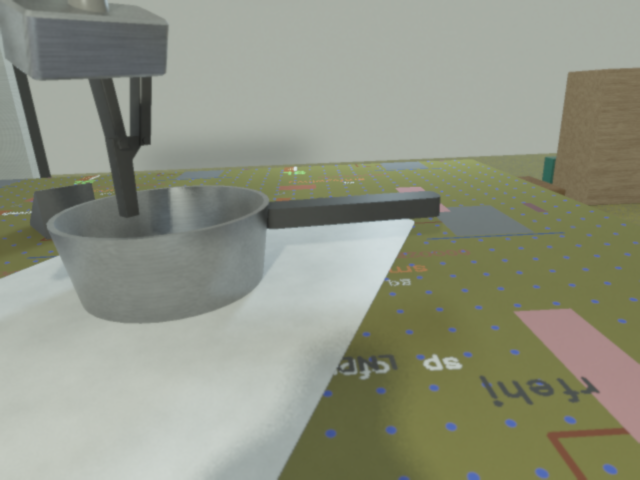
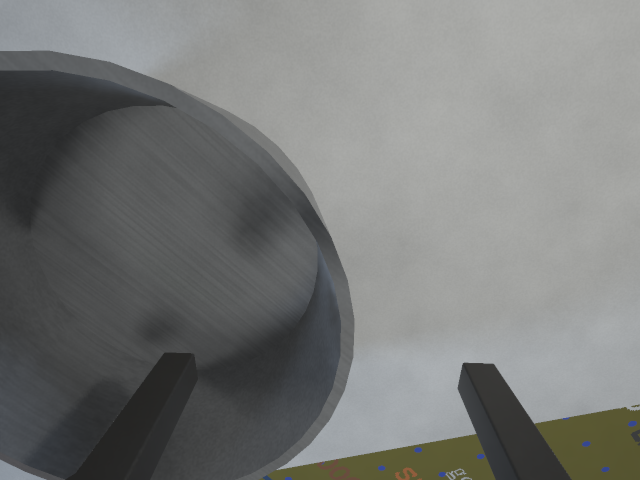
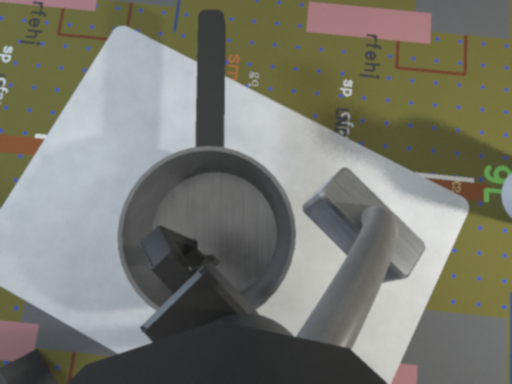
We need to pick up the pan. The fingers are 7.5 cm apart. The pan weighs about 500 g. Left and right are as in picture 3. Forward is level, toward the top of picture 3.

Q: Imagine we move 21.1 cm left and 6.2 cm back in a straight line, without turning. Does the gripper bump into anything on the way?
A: Yes.
